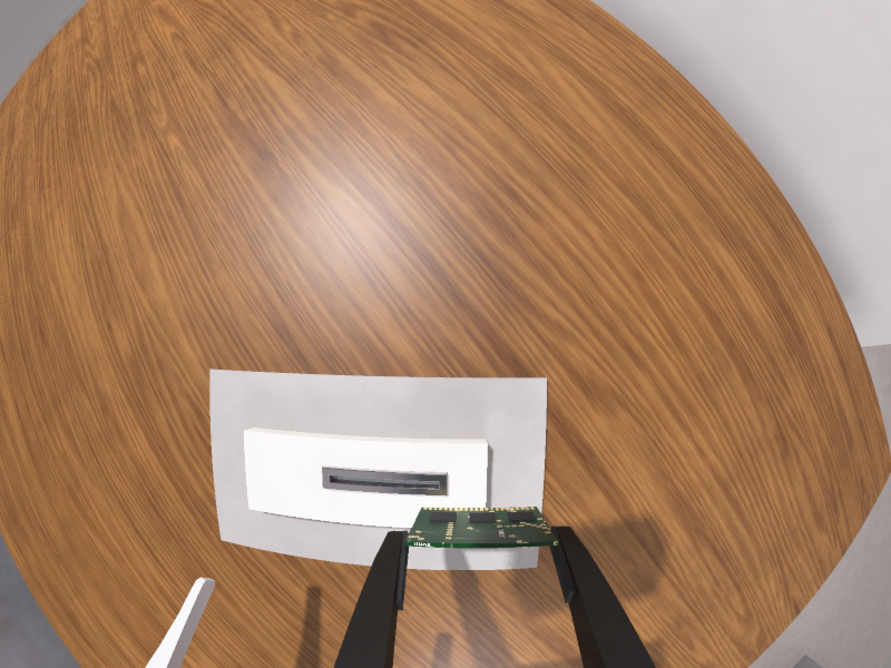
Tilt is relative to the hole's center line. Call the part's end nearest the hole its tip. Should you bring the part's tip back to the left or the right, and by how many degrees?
The left, 4°
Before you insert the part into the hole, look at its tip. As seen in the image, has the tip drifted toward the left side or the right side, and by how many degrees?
The right side, 4 degrees
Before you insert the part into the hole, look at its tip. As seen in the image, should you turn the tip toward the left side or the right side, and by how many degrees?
The left side, 4 degrees
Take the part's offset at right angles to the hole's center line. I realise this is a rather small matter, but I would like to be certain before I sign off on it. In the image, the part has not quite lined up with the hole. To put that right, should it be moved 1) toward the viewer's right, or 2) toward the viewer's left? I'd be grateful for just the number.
2
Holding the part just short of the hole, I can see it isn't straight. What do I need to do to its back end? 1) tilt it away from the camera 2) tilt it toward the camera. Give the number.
1
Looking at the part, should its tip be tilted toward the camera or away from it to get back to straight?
toward
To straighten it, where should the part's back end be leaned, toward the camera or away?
It should be leaned away from the camera.
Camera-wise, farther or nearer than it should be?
Farther
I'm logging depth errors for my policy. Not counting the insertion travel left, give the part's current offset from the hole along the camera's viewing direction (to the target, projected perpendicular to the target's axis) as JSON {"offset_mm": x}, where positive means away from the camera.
{"offset_mm": 1}
